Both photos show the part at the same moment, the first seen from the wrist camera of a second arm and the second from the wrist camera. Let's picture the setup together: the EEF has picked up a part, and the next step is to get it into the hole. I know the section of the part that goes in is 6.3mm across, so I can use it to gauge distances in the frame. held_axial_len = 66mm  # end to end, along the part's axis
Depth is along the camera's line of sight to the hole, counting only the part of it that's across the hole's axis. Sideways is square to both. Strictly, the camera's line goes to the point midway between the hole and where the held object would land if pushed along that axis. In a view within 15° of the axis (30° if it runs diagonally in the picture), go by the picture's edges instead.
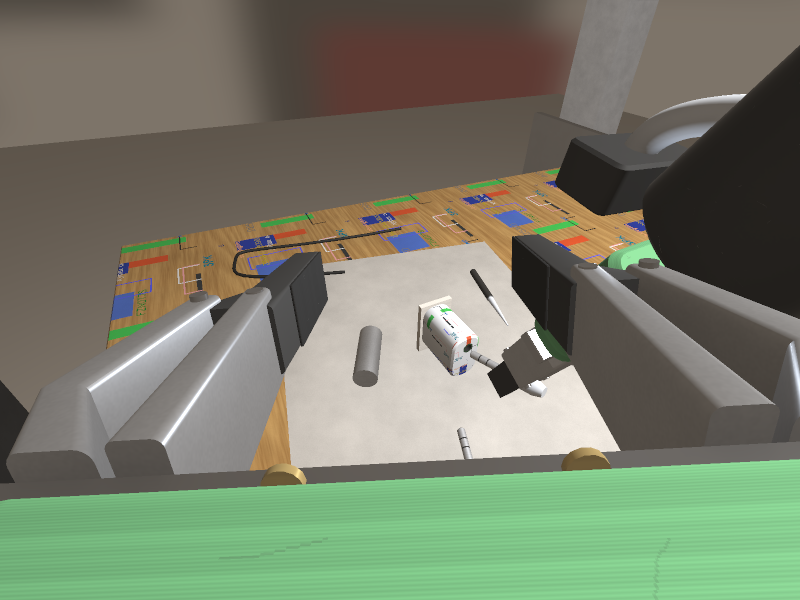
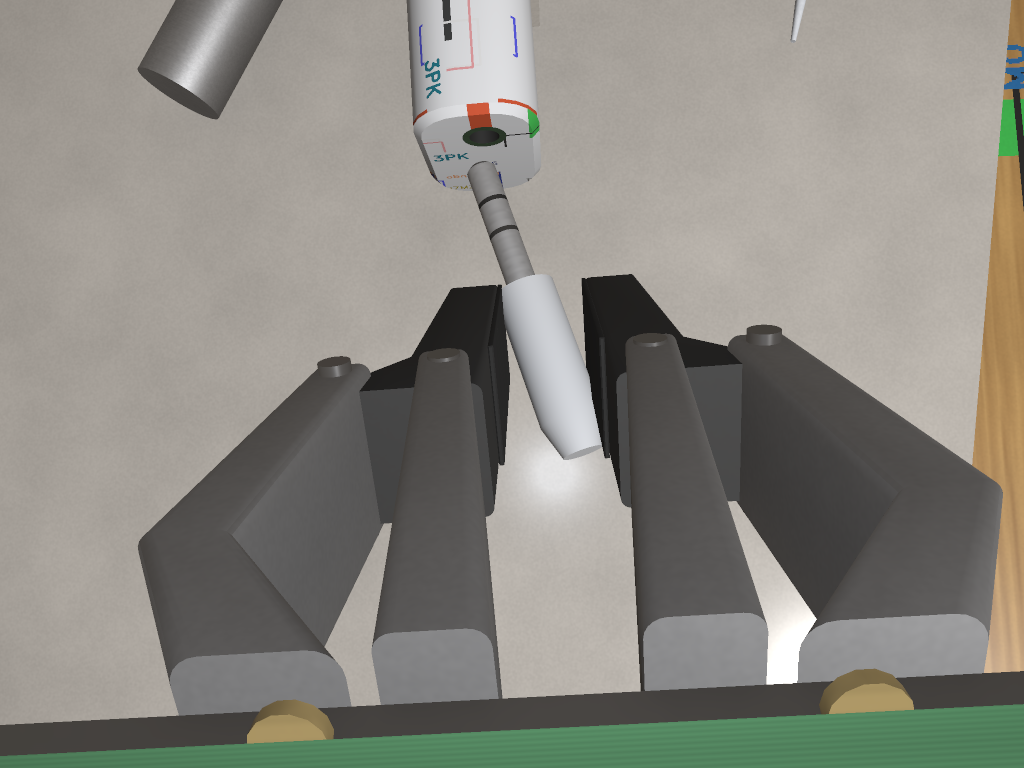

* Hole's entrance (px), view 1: (468, 348)
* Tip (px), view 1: (471, 353)
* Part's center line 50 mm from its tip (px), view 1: (524, 382)
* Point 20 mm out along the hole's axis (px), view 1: (482, 363)
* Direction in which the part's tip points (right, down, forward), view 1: [-0.68, -0.34, 0.65]
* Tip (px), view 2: (479, 167)
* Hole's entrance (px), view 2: (484, 136)
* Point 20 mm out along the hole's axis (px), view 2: (490, 225)
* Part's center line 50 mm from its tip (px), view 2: (556, 377)
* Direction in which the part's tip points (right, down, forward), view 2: [-0.32, -0.91, 0.26]
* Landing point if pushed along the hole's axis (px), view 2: (477, 137)
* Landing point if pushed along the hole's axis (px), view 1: (466, 348)
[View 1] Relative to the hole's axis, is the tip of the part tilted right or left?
Left
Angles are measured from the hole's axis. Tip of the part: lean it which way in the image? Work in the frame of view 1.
Right
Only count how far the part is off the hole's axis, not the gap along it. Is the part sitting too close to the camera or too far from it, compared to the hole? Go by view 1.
Too close
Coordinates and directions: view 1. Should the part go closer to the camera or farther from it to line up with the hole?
Farther
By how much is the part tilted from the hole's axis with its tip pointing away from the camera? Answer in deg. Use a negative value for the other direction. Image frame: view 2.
9
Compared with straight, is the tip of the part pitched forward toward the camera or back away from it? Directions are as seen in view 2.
The tip is pitched back away from the camera.
